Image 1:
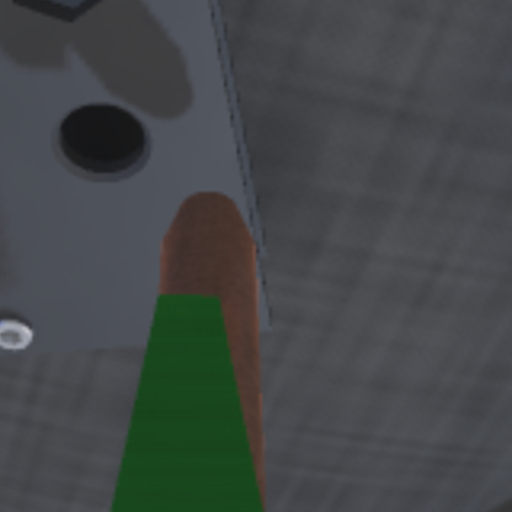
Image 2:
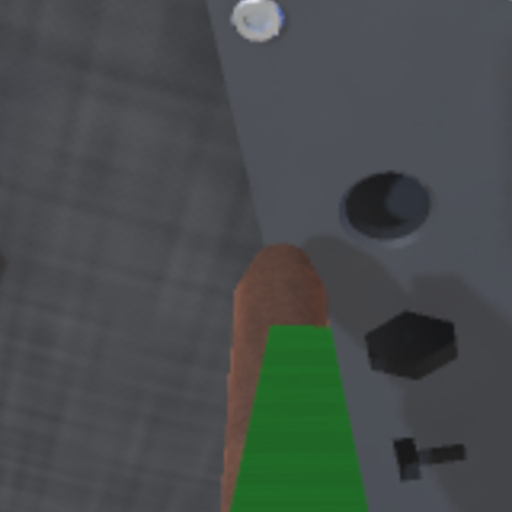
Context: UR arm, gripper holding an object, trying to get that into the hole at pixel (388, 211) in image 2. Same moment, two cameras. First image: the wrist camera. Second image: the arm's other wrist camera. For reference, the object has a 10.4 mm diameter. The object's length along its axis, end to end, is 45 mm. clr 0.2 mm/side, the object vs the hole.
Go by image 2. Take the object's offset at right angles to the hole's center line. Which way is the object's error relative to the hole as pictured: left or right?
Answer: Left
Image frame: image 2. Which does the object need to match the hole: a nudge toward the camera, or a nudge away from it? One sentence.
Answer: It needs a nudge away from the camera.
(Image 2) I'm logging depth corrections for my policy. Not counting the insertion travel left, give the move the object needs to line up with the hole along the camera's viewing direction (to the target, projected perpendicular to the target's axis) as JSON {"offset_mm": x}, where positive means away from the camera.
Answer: {"offset_mm": 2}
